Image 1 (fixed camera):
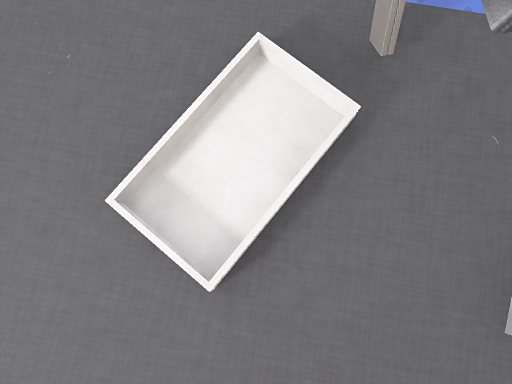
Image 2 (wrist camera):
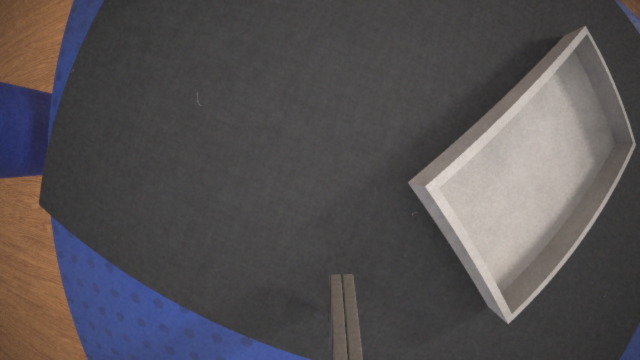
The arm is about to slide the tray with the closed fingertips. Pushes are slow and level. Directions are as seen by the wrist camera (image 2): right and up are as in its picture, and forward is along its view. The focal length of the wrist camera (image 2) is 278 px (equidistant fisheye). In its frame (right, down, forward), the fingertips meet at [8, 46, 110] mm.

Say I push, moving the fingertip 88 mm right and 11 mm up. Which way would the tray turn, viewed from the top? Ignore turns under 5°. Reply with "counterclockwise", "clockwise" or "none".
counterclockwise

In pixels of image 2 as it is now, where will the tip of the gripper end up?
[515, 250]

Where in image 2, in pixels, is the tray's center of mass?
[554, 158]

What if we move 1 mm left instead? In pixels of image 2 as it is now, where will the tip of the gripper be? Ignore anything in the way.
[337, 289]

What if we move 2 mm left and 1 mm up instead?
[333, 288]

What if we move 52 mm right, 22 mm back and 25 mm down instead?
[465, 351]
